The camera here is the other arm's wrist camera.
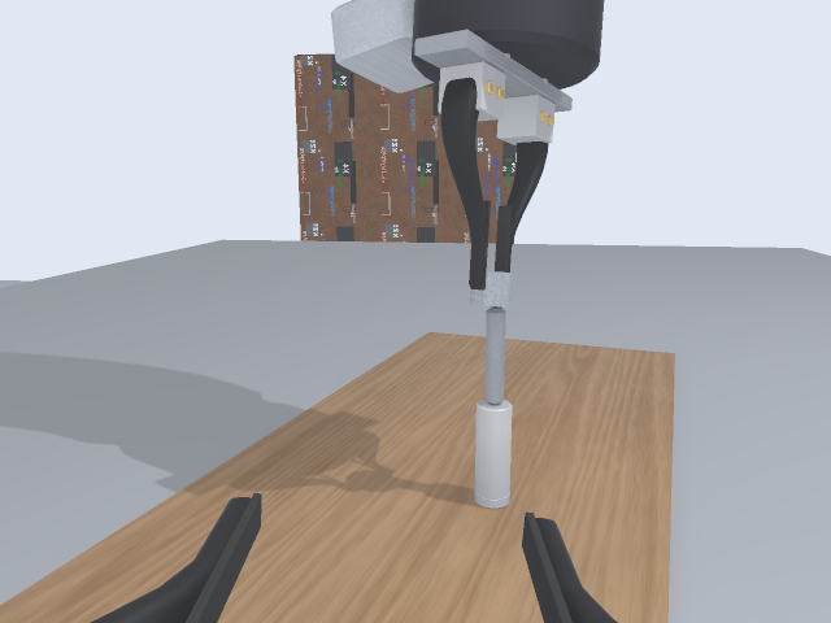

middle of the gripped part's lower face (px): (490, 305)
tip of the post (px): (496, 307)
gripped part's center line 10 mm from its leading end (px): (491, 280)
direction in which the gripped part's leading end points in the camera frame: [-0.06, 1.00, 0.06]
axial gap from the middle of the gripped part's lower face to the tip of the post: 1 mm
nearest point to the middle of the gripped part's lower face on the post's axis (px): (496, 304)
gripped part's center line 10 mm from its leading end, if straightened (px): (490, 281)
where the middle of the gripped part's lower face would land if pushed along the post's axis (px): (490, 308)
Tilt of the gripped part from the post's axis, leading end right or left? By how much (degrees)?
2° left
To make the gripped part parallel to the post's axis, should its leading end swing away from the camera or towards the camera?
away
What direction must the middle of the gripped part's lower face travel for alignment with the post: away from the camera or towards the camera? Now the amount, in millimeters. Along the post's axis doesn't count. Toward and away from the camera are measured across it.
Can't tell exactly from this view: probably between 0 mm and 12 mm away. A closer look or another angle would help.
